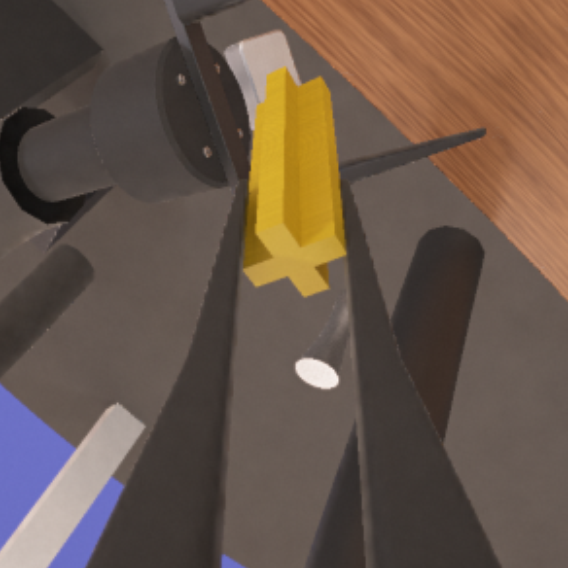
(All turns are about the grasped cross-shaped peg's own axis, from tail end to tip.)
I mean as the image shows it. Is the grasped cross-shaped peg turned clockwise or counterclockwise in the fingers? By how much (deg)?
27° counterclockwise

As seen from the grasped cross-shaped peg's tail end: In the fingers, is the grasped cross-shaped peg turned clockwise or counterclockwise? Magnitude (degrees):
27° counterclockwise

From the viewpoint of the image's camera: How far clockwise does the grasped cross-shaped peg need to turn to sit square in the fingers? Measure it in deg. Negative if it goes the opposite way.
27

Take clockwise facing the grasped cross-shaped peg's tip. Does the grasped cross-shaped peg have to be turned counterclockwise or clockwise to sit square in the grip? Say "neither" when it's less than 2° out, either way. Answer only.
Counterclockwise
